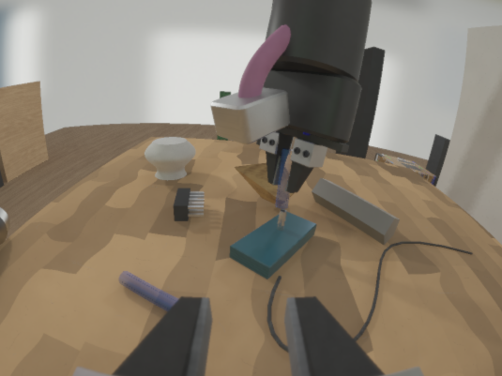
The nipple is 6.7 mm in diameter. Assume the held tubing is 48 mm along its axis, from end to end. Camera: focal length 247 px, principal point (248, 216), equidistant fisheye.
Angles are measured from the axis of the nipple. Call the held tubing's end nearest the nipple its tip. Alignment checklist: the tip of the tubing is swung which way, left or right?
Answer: right

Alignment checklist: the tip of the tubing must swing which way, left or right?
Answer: left

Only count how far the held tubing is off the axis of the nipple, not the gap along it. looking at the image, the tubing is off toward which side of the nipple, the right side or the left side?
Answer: the left side

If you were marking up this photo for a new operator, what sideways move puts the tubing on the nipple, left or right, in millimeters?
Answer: Right, 2.3 mm

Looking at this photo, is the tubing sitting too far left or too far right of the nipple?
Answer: It's sitting too far left.

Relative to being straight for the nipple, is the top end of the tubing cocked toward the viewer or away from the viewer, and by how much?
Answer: Away from the viewer, 8°

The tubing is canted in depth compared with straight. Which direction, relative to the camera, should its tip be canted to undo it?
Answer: Away from the camera
